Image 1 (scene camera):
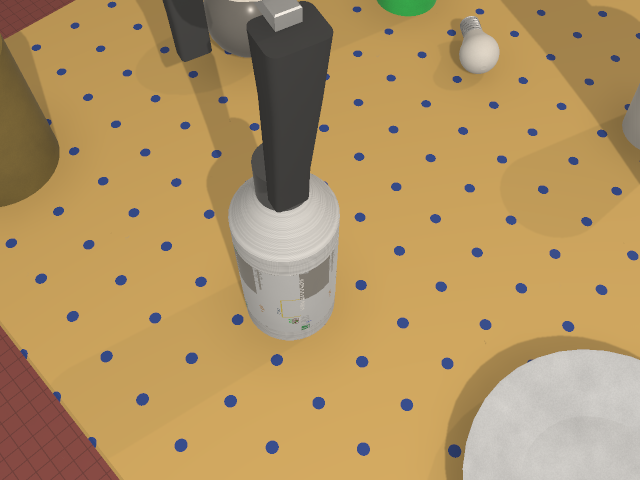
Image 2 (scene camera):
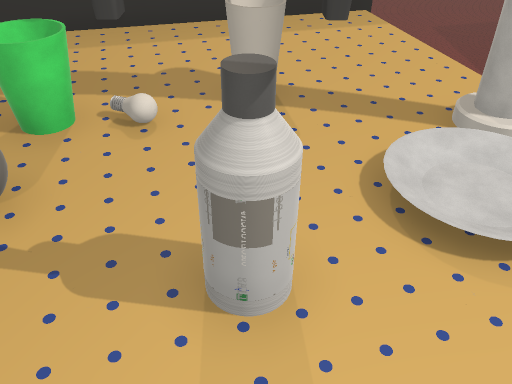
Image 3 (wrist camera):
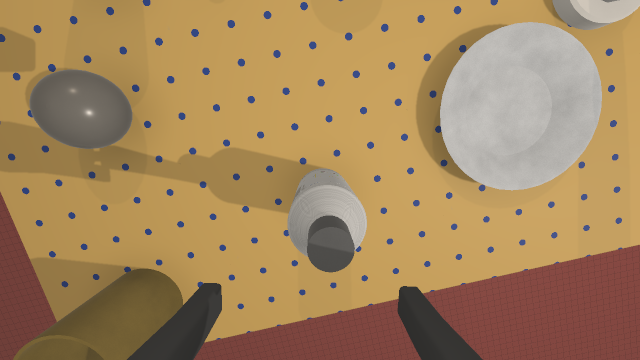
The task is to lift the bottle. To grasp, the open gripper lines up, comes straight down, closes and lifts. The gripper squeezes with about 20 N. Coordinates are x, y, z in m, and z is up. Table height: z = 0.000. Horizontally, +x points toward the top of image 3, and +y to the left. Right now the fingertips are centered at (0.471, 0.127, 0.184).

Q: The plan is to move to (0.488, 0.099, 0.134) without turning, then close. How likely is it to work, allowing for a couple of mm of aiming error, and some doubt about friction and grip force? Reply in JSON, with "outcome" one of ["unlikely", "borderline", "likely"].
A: {"outcome": "likely"}

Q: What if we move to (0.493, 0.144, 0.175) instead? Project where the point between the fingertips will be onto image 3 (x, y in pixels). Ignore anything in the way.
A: (278, 249)

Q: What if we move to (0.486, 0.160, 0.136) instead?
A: (262, 234)
